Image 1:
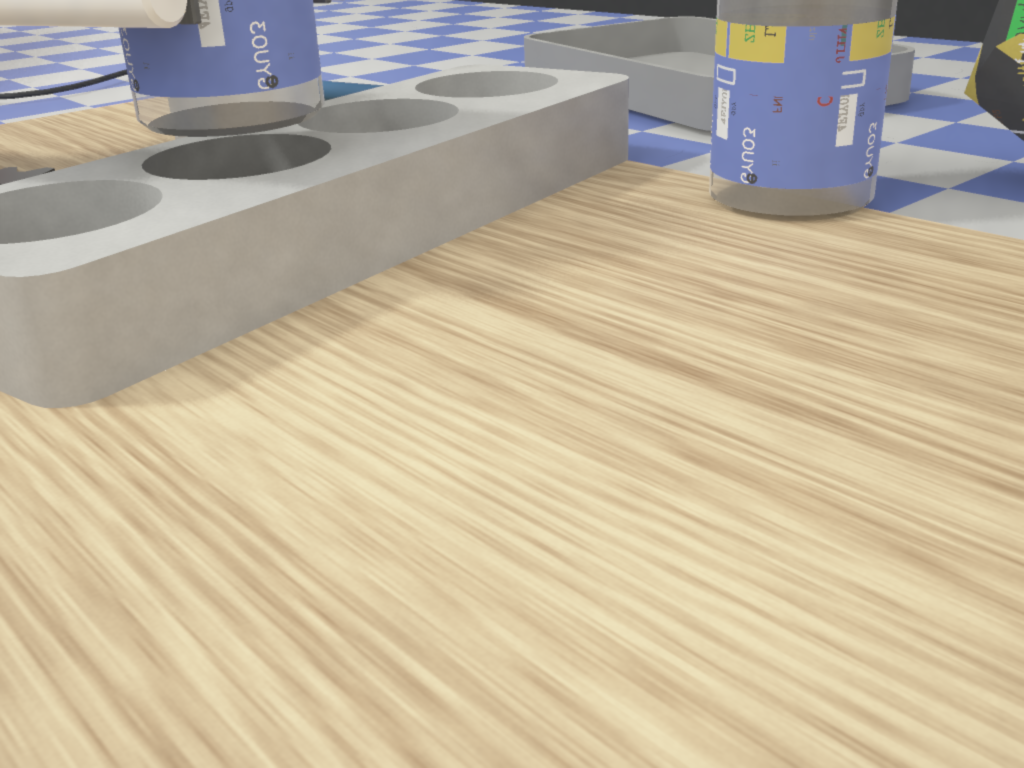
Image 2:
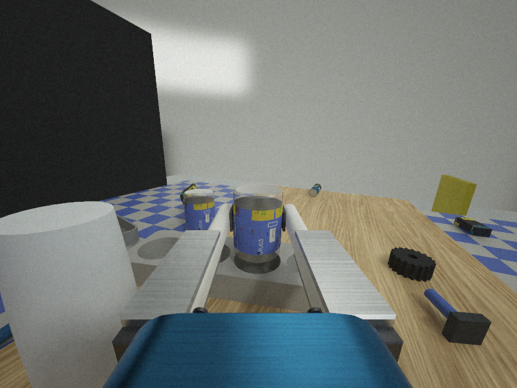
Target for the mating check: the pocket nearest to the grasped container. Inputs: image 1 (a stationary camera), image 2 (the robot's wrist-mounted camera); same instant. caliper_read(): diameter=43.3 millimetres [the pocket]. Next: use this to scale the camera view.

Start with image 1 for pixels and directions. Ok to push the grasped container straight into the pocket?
Yes. It's lined up and straight, so guide it straight in.
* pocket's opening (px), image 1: (238, 155)
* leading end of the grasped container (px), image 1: (233, 117)
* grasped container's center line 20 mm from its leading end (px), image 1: (219, 26)
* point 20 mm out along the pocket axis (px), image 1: (223, 66)
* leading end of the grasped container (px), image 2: (256, 250)
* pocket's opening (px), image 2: (257, 258)
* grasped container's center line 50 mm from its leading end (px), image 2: (258, 198)
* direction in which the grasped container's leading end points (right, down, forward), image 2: [-0.02, 0.96, 0.28]
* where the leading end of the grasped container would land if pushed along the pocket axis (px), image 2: (256, 258)
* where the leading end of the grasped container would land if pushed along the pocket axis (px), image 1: (239, 154)
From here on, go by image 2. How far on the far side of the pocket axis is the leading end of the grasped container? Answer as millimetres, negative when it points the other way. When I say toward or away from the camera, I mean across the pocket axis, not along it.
0
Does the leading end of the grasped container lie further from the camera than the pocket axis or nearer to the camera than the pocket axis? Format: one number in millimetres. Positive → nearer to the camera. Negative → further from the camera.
0
